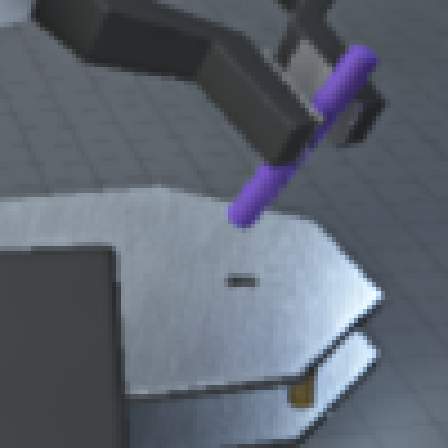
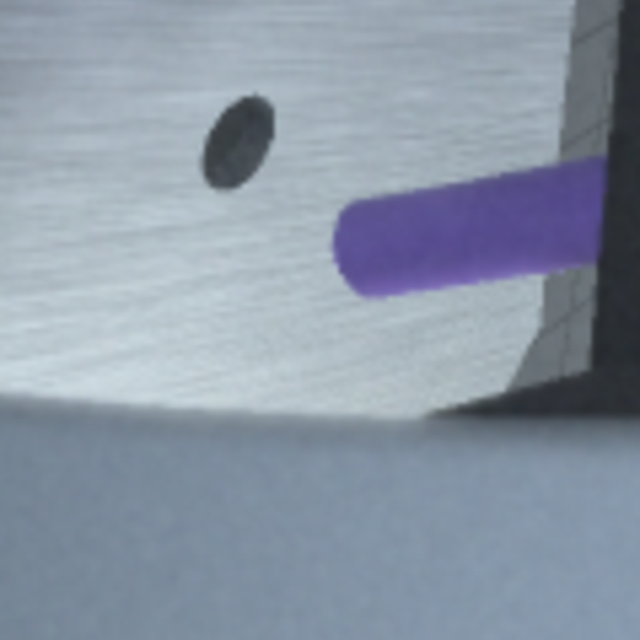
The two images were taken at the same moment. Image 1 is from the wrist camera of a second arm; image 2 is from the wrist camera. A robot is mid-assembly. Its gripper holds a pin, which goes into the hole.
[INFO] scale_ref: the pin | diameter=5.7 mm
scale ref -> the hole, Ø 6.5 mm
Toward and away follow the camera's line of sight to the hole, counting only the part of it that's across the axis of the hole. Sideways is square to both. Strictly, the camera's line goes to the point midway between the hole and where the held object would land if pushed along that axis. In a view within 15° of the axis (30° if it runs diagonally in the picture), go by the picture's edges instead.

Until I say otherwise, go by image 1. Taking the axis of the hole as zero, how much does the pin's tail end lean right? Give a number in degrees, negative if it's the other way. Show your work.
Tip at (236, 222)
30 mm back along its center line: (331, 98)
If it were straight, that would be at (242, 68)
The difference has a component of 90.6 px right
At about 5.55 px/mm, that's 90.6 / 5.55 = 16.3 mm
Its tail end leans asin(16.3 / 30) = 33° that way, so its tip points left
Final answer: +33
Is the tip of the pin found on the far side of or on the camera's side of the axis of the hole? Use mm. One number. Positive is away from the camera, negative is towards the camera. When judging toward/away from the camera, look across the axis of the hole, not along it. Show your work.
Image 1: tip at (236, 222), hole at (242, 281)
Image 2: tip at (353, 251), hole at (239, 143)
Let g be the gap along the axis, d the offset away from image 1's camera, and s the offset to the right in image 1
s ≈ -1.6 mm
In image 1 it looks 10.9 mm out along the axis: 0.91 g + 0.42 d = 10.9
In image 2 it looks 8.5 mm out along the axis: 0.82 g - 0.52 d - 0.24 s = 8.5
Solving: g = 11.1 mm, d = 1.9 mm
Final answer: +1.9
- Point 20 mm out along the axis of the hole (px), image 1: (246, 182)
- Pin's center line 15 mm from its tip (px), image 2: (579, 212)
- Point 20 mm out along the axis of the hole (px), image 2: (504, 288)
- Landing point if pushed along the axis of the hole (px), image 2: (212, 170)
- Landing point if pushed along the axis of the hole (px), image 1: (234, 277)
